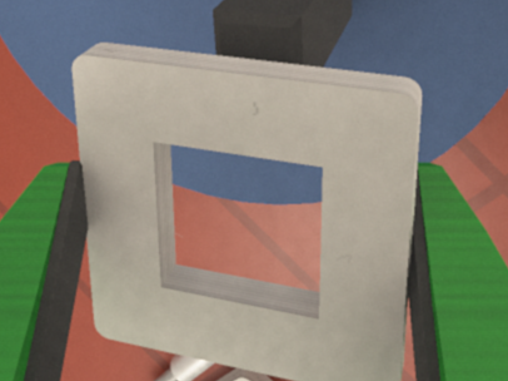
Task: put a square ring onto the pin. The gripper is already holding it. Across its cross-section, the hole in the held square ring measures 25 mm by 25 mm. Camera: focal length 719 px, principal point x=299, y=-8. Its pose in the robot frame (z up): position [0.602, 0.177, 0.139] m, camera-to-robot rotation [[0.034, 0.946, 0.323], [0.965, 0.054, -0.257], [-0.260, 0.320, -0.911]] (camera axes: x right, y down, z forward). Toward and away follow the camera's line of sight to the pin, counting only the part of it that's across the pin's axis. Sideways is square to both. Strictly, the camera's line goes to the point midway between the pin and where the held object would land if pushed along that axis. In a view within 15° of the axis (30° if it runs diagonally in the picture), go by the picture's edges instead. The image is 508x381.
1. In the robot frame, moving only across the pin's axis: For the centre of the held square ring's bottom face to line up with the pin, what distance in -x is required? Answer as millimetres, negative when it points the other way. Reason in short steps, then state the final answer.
Move right ≈ -11.2 mm, along [0.52, 0.85, 0.00]
Move away from the camera ≈ -19.4 mm, along [0.85, -0.52, 0.00]
x: -11.2 × 0.52 + -19.4 × 0.85 = -22.3 mm
=> 22.3
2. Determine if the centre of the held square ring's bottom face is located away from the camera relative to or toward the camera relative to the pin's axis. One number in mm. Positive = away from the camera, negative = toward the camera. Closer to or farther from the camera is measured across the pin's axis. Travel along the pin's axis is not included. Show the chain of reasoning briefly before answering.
Leading end at x=249, y=209, pin at x=255, y=59
Gap along the axis ≈ 5.4 mm
Pushed straight on, it lands at x=260, y=189
Its miss has a component of 105.7 px away from the camera
Scale that way ≈ 5.46 px/mm
Offset = 105.7 / 5.46 = 19.4 mm
=> 19.4
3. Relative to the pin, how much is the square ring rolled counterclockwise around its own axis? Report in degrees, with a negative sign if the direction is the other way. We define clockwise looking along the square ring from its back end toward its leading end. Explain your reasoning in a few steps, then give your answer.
Across its leading end, its midline runs from x=102, y=184 to x=412, y=236
Matched to the pin, that would run from x=102, y=189 to x=412, y=231
So it's rolled about 2° clockwise
=> -2
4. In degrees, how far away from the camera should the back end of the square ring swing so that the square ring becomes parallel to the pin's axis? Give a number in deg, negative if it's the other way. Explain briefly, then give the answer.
If it were straight, the square ring would be seen about 40° from end-on
It's seen about 38° from end-on
Its back end leans 40 - 38 = 2° toward the camera, so its leading end points away from the camera
=> 2
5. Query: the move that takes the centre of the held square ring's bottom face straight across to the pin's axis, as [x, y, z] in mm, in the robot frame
[-22.4, 0.5, 0.0]
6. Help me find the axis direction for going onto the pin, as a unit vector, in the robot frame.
[0.00, 0.00, -1.00]
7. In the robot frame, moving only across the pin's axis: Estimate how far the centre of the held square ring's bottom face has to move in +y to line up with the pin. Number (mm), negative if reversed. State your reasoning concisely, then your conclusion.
Move right ≈ -11.2 mm, along [0.52, 0.85, 0.00]
Move away from the camera ≈ -19.4 mm, along [0.85, -0.52, 0.00]
y: -11.2 × 0.85 + -19.4 × -0.52 = 0.6 mm
=> 0.6
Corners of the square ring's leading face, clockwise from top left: x=91, y=40, x=423, y=78, x=403, y=374, x=112, y=312
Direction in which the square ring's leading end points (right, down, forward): [0.26, -0.28, 0.92]
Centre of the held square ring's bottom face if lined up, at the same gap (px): x=243, y=75
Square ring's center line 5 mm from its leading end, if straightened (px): x=237, y=229
